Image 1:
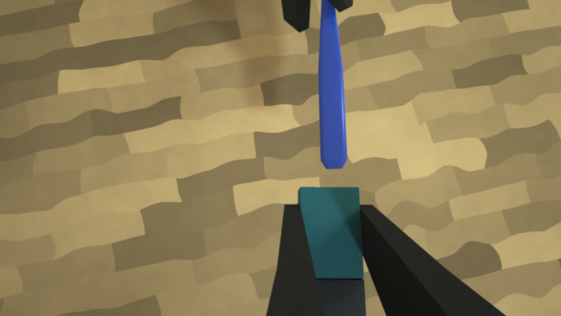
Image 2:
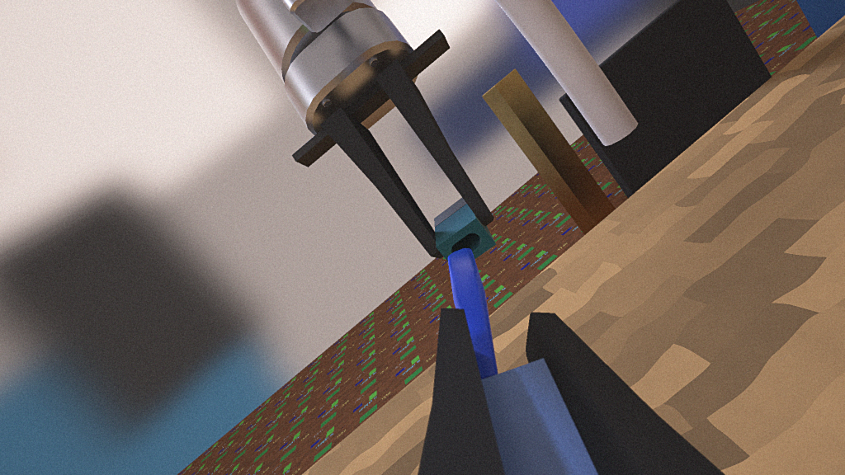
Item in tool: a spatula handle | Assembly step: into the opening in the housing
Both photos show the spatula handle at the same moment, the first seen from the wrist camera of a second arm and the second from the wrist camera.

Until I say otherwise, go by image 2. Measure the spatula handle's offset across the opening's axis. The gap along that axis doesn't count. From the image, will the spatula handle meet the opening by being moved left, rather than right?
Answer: No
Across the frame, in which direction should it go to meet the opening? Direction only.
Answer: right
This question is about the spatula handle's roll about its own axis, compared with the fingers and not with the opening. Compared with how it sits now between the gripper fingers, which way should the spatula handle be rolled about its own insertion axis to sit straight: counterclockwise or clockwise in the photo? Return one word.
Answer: clockwise
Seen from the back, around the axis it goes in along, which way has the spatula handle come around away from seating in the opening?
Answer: Clockwise
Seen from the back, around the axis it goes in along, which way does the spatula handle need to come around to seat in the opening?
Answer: Counterclockwise
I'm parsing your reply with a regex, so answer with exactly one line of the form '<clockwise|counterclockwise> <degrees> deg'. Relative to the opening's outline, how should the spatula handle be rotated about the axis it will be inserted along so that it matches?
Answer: counterclockwise 15 deg
